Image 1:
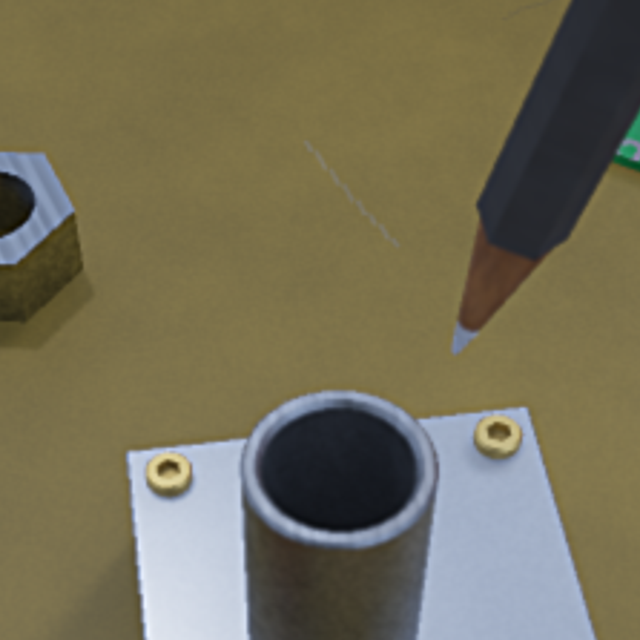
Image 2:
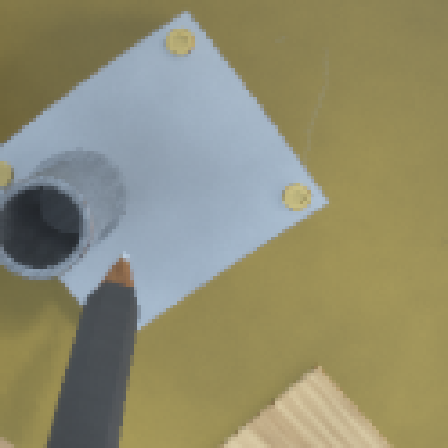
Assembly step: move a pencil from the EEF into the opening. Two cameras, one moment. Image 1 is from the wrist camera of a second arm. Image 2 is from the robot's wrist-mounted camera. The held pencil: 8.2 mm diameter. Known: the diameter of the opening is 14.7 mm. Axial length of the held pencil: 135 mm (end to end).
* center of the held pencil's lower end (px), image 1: [455, 350]
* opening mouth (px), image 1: [339, 464]
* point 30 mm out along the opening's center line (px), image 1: [349, 226]
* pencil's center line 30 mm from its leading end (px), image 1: [567, 133]
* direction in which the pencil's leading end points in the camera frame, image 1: [-0.13, 0.45, 0.88]
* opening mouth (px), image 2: [38, 228]
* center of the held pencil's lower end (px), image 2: [124, 253]
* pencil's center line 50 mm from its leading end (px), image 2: [88, 420]
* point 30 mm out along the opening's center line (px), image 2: [0, 260]
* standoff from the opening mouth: 3.4 mm
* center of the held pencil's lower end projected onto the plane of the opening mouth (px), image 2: [126, 250]
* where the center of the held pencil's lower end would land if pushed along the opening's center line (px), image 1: [452, 374]

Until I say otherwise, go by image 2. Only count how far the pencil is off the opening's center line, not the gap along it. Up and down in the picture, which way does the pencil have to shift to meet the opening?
Up

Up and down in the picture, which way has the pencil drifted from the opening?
Down

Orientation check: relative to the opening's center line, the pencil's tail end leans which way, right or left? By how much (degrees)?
left, 1 degree

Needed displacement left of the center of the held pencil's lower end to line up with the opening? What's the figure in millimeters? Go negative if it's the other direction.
14.7

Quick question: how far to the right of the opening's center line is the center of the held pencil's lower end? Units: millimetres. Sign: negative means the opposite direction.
14.7

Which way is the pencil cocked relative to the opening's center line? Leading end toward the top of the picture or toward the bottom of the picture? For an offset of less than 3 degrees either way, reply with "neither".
up

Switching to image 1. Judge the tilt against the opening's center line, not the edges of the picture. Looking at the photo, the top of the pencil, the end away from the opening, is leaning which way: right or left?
right
